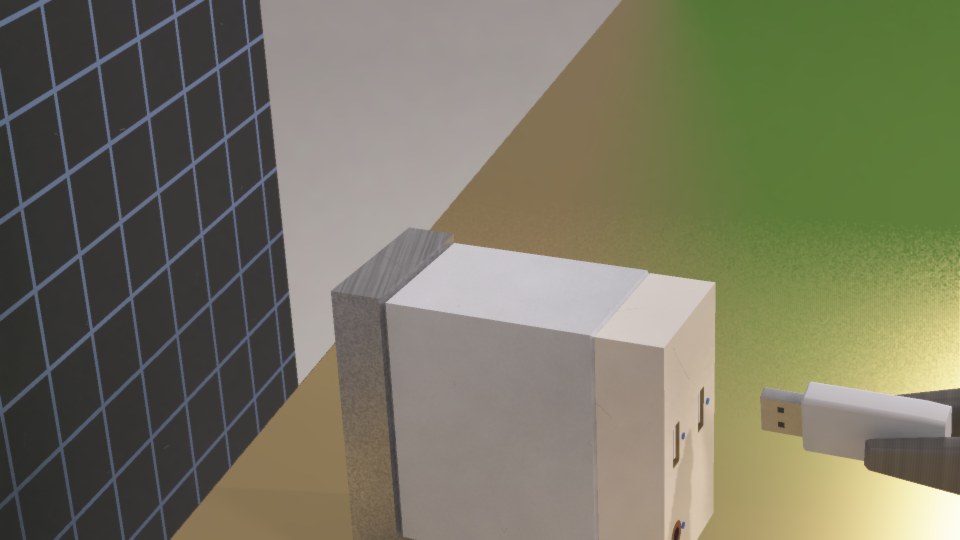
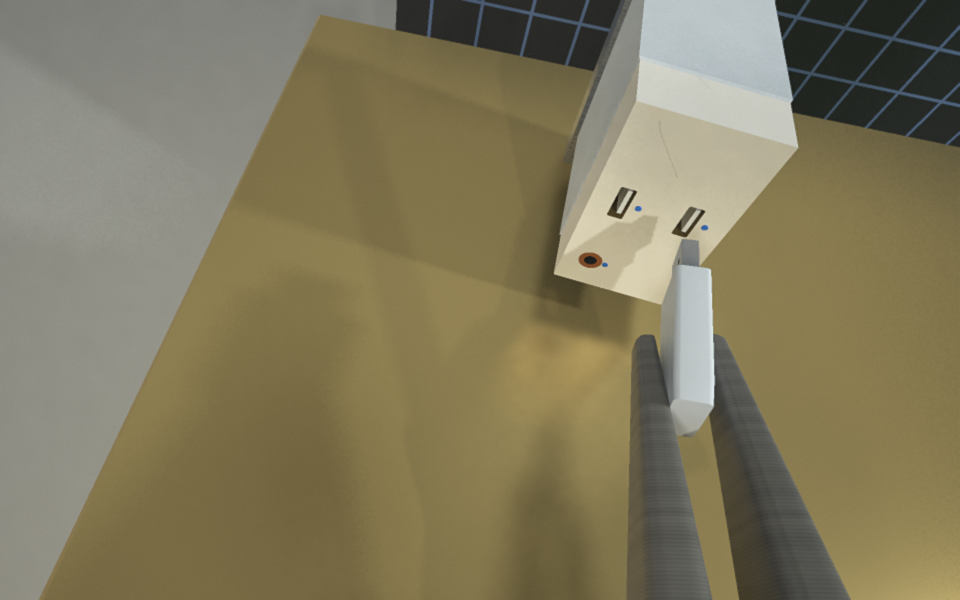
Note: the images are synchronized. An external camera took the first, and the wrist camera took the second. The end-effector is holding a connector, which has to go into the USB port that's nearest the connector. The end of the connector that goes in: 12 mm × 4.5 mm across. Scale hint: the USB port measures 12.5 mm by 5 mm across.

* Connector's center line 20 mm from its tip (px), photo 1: (835, 421)
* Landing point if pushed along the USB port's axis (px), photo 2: (685, 206)
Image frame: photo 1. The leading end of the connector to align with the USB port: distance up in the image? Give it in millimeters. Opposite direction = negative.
-3
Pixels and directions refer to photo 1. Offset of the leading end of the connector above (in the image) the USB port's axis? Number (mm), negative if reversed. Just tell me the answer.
+3
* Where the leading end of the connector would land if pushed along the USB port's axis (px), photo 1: (696, 397)
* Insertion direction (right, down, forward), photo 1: [-0.91, -0.13, 0.40]
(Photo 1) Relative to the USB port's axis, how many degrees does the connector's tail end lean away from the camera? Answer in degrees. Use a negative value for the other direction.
0
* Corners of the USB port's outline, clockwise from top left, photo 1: (703, 385), (703, 425), (697, 433), (698, 393)
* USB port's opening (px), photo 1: (700, 409)
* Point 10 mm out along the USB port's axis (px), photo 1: (735, 415)
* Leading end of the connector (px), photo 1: (762, 408)
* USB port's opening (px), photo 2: (687, 222)
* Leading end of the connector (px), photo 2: (685, 253)
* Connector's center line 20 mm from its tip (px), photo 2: (684, 312)
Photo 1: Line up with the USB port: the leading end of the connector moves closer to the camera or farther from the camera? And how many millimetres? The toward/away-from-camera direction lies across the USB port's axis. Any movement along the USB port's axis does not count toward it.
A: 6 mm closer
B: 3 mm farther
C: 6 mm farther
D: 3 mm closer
C
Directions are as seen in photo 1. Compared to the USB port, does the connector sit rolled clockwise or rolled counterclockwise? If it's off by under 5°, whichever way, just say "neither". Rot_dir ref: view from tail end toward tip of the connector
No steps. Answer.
Counterclockwise
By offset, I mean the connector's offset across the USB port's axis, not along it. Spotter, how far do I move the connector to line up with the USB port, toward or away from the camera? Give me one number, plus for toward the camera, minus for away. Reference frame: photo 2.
-7 mm
